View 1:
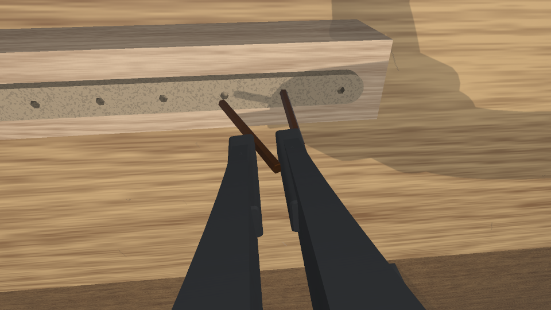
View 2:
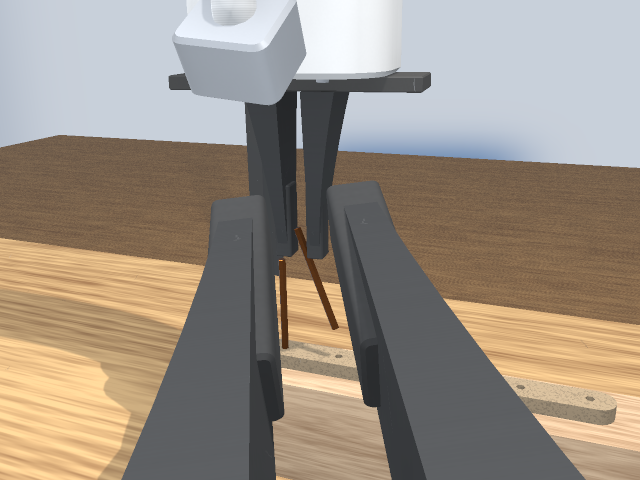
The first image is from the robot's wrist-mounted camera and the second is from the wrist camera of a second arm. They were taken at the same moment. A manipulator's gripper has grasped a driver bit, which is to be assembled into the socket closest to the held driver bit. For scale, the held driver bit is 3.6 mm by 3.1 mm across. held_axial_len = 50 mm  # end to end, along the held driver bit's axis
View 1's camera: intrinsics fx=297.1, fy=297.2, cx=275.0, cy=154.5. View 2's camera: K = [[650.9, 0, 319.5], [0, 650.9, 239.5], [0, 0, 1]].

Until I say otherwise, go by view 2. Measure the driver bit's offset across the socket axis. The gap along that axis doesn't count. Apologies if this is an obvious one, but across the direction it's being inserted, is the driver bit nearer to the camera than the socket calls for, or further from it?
nearer
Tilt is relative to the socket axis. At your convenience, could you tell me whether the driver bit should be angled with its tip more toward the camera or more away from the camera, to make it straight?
Away
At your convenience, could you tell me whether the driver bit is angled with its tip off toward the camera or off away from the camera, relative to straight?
Toward
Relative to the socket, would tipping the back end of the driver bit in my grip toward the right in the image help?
Yes
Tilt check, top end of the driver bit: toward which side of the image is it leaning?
Left
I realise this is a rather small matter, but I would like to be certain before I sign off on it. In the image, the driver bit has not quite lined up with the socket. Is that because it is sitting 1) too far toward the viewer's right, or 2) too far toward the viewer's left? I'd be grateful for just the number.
2
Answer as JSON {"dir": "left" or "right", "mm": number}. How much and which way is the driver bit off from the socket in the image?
{"dir": "left", "mm": 1.3}
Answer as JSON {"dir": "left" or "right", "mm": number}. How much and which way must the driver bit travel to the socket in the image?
{"dir": "right", "mm": 1.3}
